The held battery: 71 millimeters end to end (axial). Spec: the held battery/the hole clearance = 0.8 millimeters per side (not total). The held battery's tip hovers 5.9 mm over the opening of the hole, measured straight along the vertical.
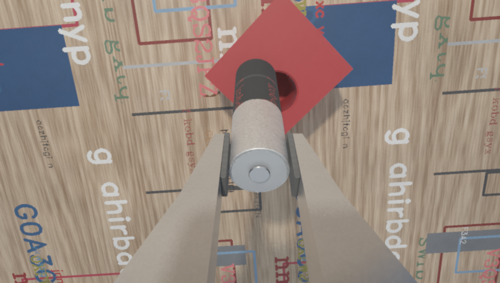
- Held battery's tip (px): [255, 77]
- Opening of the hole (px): [276, 93]
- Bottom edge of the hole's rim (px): [276, 113]
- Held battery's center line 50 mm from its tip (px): [257, 136]
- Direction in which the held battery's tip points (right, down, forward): [0.00, -0.61, 0.79]
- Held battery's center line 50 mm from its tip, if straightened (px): [259, 90]
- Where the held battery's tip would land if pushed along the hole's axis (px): [255, 76]

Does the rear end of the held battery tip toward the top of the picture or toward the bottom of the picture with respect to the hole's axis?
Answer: Down

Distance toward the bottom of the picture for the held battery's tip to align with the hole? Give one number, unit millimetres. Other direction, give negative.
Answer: 9

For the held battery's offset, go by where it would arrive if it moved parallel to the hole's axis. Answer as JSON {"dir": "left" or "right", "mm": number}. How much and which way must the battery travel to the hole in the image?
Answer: {"dir": "right", "mm": 12}

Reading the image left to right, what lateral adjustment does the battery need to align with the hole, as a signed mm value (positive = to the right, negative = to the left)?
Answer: +12 mm
